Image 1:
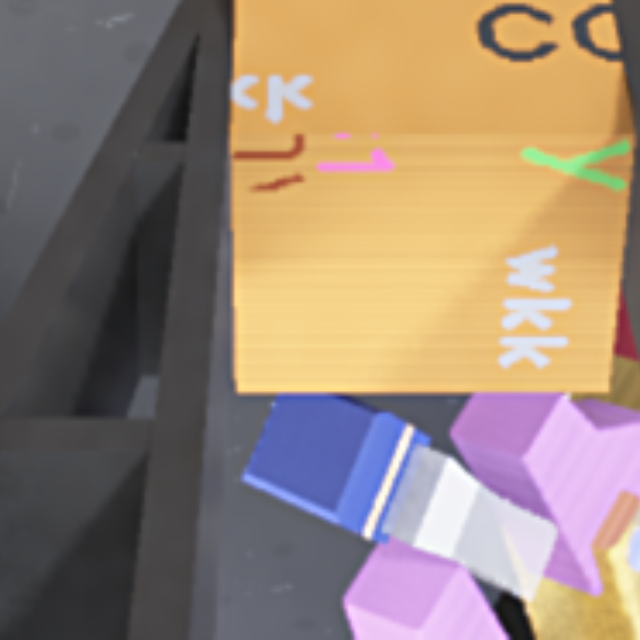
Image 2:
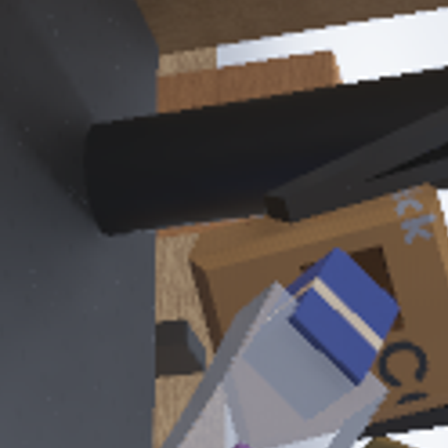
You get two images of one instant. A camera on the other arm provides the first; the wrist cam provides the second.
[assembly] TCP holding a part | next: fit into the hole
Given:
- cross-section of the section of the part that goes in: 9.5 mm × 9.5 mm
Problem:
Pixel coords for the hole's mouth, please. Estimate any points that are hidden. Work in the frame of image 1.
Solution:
(370, 265)

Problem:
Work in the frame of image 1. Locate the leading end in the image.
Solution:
(310, 443)

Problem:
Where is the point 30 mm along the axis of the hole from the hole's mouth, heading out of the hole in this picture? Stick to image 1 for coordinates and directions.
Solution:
(364, 527)

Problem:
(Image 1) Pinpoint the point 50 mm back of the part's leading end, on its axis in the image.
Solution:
(470, 529)

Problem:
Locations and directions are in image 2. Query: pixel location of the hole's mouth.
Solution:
(351, 297)

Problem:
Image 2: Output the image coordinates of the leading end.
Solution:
(344, 292)

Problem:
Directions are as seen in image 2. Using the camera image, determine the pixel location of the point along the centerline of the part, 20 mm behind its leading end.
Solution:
(275, 412)

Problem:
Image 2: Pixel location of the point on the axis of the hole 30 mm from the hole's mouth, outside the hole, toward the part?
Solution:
(367, 351)

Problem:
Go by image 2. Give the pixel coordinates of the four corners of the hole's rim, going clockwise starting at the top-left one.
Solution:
(299, 266), (381, 244), (405, 328), (322, 350)

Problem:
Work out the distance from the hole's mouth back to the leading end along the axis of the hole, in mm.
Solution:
20.6 mm

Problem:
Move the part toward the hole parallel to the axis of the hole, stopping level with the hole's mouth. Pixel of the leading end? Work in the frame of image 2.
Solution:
(337, 263)

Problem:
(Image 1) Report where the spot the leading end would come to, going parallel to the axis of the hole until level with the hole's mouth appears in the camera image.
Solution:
(311, 258)

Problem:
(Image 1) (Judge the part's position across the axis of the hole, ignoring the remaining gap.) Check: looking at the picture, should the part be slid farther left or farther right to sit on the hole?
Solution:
Farther right

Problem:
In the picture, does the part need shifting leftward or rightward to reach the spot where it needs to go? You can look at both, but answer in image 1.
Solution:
It needs shifting rightward.

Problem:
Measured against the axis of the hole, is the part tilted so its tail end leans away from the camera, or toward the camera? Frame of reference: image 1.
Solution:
away

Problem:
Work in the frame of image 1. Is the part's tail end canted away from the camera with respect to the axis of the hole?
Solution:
yes

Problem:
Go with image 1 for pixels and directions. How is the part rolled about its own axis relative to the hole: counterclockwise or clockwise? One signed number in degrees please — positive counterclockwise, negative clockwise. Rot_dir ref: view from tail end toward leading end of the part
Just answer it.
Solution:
+30

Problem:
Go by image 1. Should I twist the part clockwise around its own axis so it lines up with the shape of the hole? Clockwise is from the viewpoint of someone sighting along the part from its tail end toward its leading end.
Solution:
yes

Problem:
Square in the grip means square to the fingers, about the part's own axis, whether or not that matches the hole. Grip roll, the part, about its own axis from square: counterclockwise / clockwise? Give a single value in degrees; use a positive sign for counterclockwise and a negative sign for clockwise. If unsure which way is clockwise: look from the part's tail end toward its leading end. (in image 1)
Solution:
-3

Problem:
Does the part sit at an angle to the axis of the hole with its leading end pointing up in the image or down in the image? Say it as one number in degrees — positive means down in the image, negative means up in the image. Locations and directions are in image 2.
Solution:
-26

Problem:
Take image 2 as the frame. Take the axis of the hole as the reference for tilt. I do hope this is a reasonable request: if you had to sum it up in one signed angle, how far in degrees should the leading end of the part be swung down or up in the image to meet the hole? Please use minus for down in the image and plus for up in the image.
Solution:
-26°

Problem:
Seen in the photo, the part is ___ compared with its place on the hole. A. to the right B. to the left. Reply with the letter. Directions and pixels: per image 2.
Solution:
B

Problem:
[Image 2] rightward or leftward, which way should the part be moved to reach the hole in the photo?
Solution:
rightward
